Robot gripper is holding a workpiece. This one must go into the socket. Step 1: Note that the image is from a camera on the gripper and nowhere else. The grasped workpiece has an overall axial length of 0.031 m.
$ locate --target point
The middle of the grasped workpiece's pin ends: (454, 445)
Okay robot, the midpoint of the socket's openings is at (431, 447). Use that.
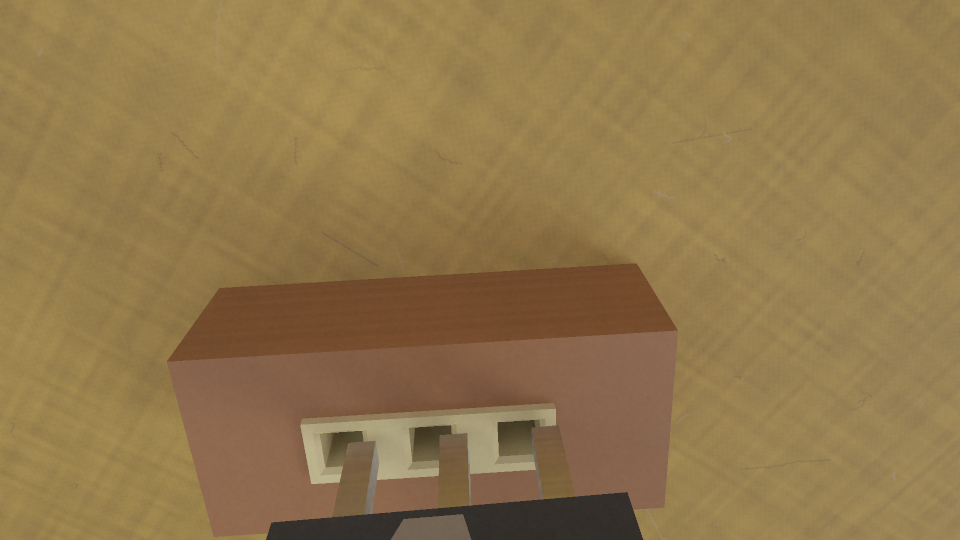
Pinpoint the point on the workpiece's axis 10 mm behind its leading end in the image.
(455, 498)

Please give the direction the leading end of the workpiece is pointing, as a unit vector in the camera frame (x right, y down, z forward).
[-0.04, -0.41, 0.91]

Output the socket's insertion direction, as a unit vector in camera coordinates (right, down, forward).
[-0.04, -0.41, 0.91]

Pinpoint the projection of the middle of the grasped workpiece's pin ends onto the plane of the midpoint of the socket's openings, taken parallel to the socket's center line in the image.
(454, 434)

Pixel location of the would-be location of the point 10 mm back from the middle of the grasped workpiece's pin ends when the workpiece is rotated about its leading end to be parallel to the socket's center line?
(455, 498)

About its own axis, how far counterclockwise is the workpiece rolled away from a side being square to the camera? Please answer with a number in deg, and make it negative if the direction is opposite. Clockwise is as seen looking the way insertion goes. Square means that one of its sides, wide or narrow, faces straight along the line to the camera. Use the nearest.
+5

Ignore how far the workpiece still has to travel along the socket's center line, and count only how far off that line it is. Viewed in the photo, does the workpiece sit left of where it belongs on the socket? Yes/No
No

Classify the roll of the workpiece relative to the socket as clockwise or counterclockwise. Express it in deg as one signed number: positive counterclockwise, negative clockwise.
+1

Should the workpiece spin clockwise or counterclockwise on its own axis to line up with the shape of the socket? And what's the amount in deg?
1° clockwise

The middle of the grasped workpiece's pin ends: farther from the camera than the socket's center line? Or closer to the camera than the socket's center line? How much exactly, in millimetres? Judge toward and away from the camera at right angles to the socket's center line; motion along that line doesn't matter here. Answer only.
2 mm closer

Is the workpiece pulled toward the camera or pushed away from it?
pulled

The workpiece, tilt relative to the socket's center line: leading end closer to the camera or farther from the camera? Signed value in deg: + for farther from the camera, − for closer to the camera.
0

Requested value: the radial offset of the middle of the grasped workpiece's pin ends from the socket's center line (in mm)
4
